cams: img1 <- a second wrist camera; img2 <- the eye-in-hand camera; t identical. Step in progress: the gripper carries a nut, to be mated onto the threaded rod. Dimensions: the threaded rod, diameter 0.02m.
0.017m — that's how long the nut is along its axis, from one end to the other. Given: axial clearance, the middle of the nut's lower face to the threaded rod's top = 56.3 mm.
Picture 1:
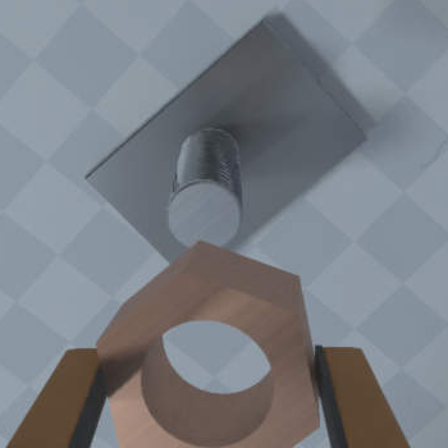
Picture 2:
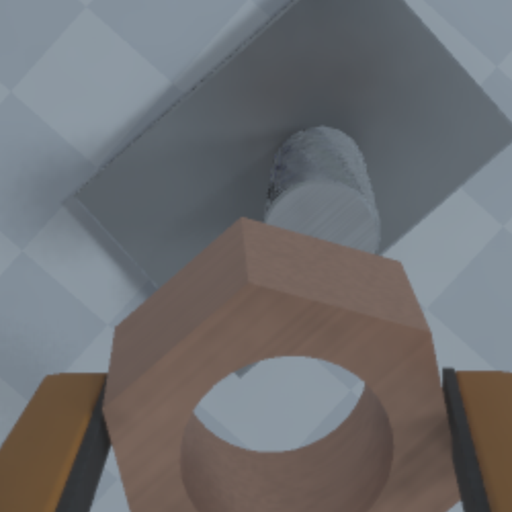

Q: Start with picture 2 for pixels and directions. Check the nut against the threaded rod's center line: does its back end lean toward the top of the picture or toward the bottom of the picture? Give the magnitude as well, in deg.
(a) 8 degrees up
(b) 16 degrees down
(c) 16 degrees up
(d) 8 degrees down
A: d

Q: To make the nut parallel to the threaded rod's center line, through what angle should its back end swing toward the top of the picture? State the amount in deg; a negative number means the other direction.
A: 8
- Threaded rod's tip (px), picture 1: (204, 217)

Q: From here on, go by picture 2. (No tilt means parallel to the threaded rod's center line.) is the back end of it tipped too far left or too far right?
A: right

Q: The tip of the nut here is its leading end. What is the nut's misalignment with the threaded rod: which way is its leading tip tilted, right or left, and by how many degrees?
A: Left, 6 degrees
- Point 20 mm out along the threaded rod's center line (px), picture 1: (200, 250)
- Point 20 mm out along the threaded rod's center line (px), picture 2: (321, 275)
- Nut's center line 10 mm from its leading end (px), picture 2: (282, 416)
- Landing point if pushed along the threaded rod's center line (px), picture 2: (287, 236)
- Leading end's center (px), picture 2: (275, 367)
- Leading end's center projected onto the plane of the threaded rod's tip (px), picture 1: (224, 218)
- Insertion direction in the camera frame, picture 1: [0.00, -0.27, 0.96]
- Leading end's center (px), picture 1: (220, 338)
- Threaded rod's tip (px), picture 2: (320, 238)

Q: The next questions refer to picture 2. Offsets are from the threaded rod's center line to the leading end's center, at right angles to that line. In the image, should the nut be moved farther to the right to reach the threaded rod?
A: Yes

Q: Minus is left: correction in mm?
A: 5 mm
